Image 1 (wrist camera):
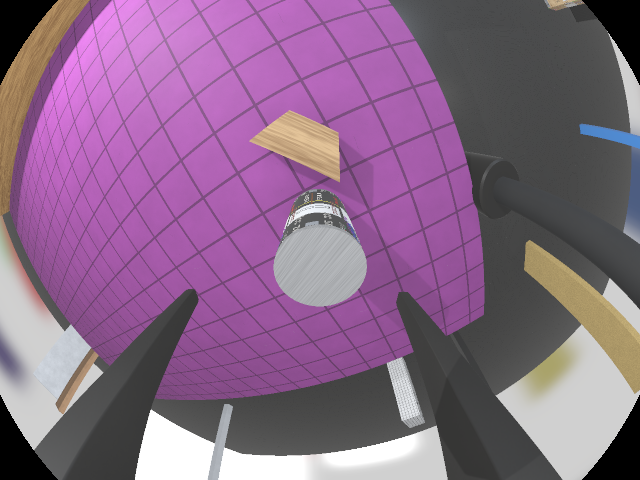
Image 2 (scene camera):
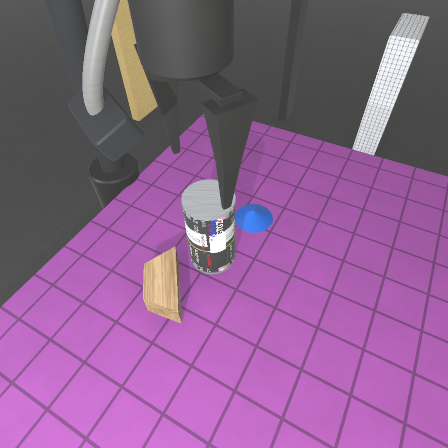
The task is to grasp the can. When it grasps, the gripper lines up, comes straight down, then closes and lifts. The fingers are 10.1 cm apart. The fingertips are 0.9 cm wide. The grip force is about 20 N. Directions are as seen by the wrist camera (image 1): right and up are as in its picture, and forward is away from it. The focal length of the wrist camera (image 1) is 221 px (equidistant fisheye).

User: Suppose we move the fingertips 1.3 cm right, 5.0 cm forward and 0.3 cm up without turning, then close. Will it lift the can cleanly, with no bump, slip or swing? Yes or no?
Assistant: No
